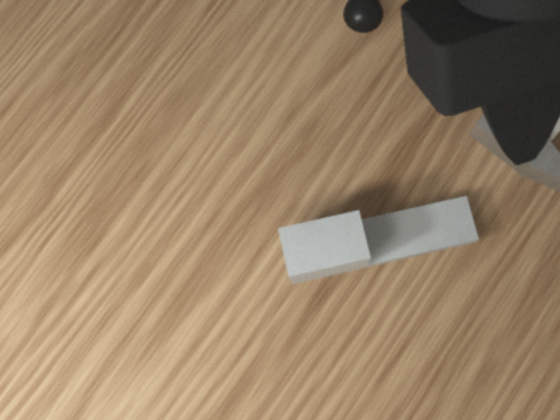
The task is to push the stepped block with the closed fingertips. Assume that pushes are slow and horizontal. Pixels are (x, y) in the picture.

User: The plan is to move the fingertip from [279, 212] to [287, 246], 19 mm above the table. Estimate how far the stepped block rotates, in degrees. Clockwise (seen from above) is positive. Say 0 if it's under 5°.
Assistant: -7

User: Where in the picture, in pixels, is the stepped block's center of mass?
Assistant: [352, 243]
